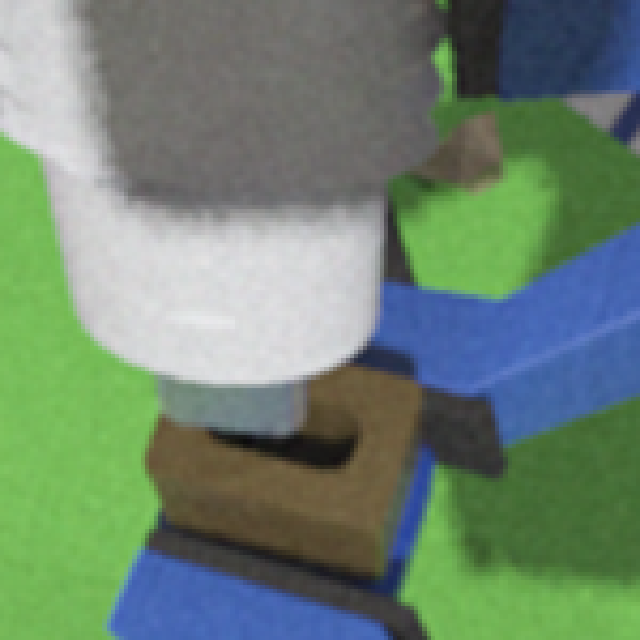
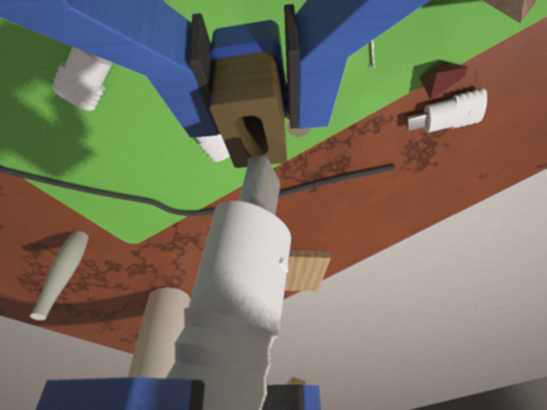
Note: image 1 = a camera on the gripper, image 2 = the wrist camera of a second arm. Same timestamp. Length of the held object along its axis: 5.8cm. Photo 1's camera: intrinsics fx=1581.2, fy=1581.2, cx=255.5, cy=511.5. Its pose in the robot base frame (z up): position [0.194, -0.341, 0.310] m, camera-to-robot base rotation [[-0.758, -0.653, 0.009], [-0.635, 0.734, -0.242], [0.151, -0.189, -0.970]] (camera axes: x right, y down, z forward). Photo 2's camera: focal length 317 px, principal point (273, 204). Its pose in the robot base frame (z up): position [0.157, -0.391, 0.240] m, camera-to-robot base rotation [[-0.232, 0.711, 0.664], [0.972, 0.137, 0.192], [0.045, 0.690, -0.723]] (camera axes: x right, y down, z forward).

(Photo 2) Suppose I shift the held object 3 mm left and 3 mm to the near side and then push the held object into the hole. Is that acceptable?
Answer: Not yet. Tilt the held object's back end 10° right, pivoting on its leading end. Twist it 9° clockwise, as seen from its back end. Then make that move, and guide it straight in.
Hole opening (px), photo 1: (282, 426)
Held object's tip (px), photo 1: (232, 406)
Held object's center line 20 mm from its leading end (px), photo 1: (221, 265)
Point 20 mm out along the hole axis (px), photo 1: (265, 333)
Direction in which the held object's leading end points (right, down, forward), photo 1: [0.03, 0.47, 0.88]
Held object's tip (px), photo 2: (265, 171)
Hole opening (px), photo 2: (252, 137)
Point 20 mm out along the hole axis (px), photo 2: (252, 206)
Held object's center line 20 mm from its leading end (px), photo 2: (250, 247)
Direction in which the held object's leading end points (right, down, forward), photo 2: [0.14, -0.86, 0.49]
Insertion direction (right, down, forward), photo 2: [-0.03, -0.86, 0.51]
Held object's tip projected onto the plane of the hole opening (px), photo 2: (264, 144)
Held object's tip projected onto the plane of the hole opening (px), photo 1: (241, 442)
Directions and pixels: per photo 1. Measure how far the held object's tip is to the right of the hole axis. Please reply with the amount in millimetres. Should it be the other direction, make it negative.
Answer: -4
